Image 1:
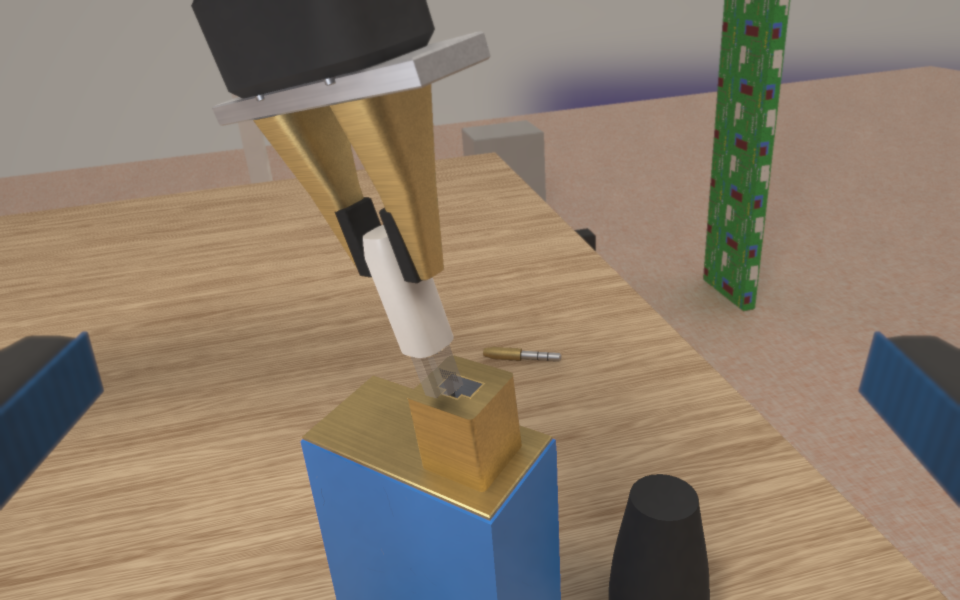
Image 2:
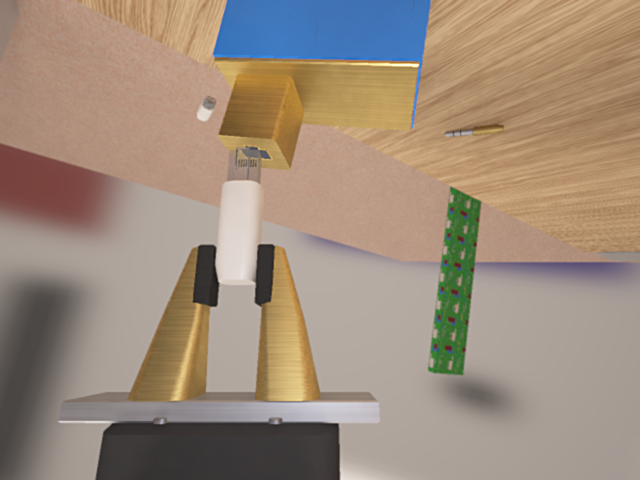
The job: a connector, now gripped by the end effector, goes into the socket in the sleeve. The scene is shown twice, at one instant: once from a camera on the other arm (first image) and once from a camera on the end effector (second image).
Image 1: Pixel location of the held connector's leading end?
(443, 387)

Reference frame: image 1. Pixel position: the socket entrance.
(460, 385)

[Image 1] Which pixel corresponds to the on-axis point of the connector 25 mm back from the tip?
(417, 316)

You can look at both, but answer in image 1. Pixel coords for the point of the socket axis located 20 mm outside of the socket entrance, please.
(451, 333)

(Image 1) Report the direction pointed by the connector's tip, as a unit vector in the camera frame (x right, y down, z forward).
[0.29, 0.88, 0.39]

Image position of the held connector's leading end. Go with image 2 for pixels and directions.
(246, 154)

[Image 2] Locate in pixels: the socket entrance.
(255, 153)

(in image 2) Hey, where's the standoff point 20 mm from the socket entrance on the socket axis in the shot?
(244, 196)

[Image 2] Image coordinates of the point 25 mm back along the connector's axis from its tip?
(242, 211)

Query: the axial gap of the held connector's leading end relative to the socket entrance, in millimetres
5

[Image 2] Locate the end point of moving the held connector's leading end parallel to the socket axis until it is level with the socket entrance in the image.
(249, 143)

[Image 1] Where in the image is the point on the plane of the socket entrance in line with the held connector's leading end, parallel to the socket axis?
(446, 399)

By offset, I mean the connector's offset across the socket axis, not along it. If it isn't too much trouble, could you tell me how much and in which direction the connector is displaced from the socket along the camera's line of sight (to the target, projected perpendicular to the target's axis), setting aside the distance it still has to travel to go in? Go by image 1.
6 mm toward the camera

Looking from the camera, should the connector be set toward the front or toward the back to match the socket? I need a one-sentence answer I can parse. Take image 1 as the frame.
It should be set toward the back.

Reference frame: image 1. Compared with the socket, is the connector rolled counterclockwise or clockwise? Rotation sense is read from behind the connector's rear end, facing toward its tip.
clockwise

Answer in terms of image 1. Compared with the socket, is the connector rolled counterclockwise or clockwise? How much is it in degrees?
9 degrees clockwise

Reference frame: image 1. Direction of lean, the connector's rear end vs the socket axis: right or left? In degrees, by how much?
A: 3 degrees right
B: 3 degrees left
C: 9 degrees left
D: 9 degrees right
C

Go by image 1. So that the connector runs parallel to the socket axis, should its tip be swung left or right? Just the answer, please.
left

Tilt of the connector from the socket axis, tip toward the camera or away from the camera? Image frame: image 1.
toward

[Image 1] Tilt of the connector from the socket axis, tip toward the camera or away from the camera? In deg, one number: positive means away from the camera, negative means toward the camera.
-8

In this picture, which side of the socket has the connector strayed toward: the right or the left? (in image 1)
It has strayed toward the left.

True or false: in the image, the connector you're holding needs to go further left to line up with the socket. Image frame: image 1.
False
